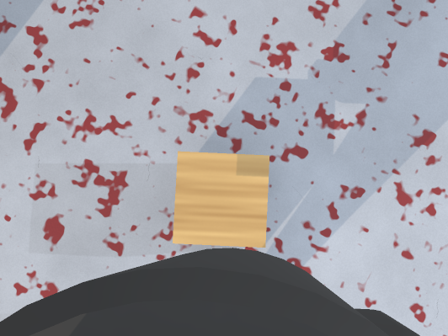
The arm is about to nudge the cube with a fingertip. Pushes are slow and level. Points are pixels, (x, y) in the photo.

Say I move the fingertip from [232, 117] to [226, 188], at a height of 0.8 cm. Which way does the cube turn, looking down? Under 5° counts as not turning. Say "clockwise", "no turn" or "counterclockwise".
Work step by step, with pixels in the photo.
In the photo, it goes mostly down.
The center of mass is at [224, 201].
The push's line passes through the center of mass.
Pushing down, through the center of mass, slides it with almost no turn.
Answer: no turn
